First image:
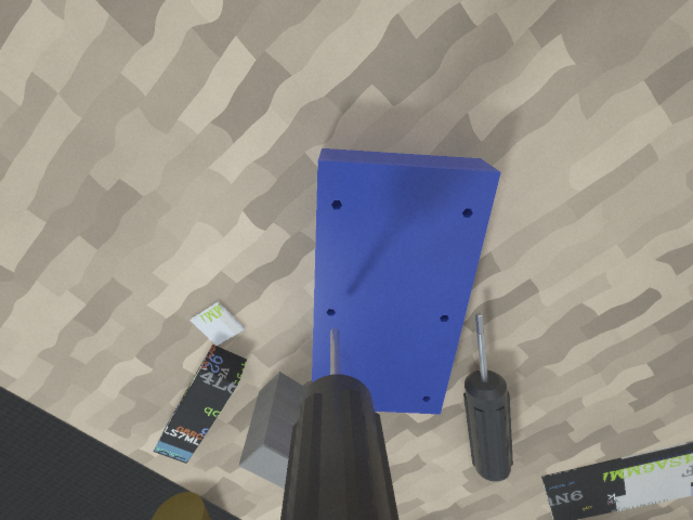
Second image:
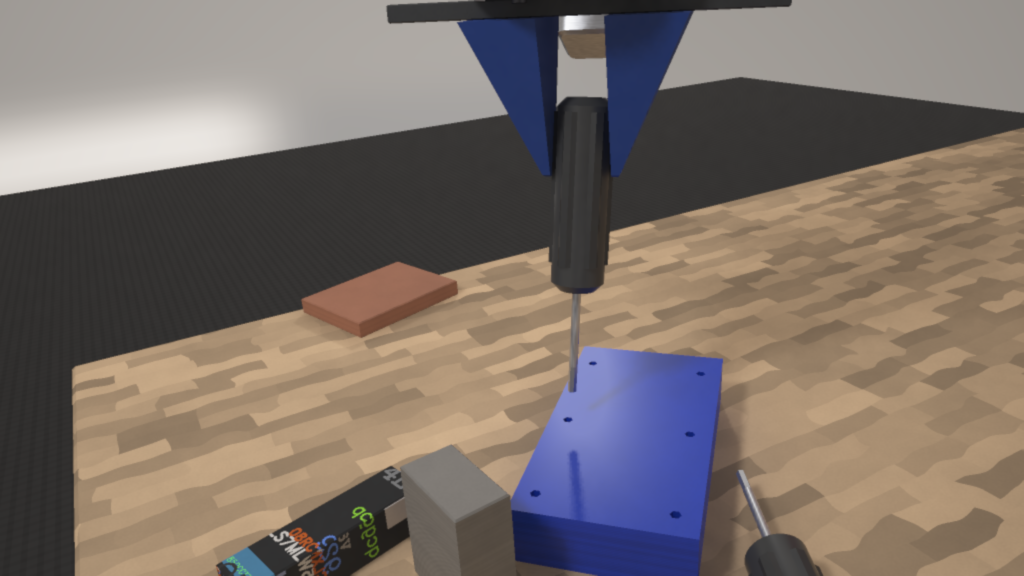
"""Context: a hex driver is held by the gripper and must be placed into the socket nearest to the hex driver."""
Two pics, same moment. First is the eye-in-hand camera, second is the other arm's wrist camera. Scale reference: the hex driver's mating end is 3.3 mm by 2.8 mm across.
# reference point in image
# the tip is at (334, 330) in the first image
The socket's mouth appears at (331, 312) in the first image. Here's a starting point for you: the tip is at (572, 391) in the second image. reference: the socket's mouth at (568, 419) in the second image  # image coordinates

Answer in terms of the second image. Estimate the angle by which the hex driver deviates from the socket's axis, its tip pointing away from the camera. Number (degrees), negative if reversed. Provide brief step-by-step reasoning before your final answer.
If it were straight, the hex driver would be seen about 59° from end-on
It's seen about 69° from end-on
Its rear end leans 69 - 59 = 10° away from the camera, so its tip points towards the camera
=> -10
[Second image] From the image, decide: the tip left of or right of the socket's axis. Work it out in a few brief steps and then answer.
Tip at (572, 391), socket at (568, 419)
Gap along the axis ≈ 12.4 mm
Pushed straight in, it lands at (573, 419)
Its miss has a component of 5.1 px right
Scale that way ≈ 2.62 px/mm
Offset = 5.1 / 2.62 = 1.9 mm
=> Right
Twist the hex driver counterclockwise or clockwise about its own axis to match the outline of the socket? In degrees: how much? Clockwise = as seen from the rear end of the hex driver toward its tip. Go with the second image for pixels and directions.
Unclear from this view: probably between 22° clockwise and 15° counterclockwise. I'd look again from closer, or from another side.
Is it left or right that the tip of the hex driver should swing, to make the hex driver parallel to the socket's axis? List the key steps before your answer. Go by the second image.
Tip at (572, 391)
50 mm back along its center line: (578, 260)
If it were straight, that would be at (567, 267)
The difference has a component of 11.1 px right
At about 2.83 px/mm, that's 11.1 / 2.83 = 3.9 mm
Its rear end leans asin(3.9 / 50) = 4° that way, so its tip points left
=> Right
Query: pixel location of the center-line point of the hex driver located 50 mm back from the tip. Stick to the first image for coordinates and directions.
(337, 427)
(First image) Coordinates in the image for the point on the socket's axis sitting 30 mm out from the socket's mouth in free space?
(327, 365)
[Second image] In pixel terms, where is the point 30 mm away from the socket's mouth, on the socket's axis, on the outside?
(565, 350)
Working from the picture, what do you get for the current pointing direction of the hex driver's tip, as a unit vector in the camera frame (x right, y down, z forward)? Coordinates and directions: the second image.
[-0.03, 0.97, 0.24]
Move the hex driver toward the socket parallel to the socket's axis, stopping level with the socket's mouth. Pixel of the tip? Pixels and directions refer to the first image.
(335, 311)
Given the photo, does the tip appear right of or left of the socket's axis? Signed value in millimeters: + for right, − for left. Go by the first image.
1.8
